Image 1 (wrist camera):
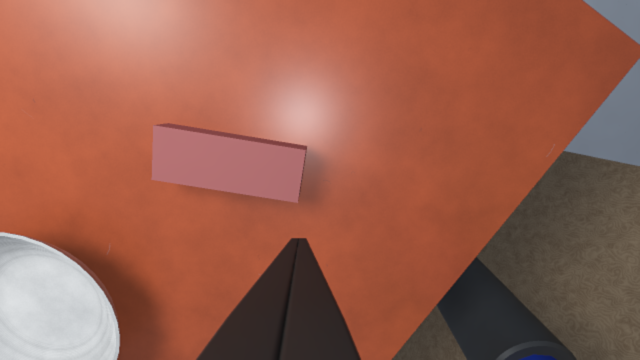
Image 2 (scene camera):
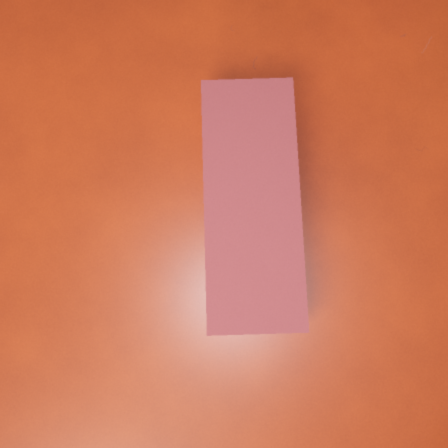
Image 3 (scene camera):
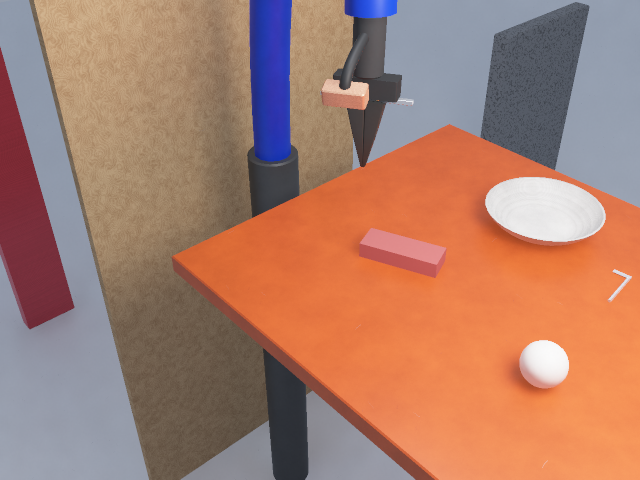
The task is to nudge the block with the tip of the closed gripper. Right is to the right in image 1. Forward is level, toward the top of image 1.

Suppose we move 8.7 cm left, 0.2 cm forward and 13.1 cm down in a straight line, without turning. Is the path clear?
No
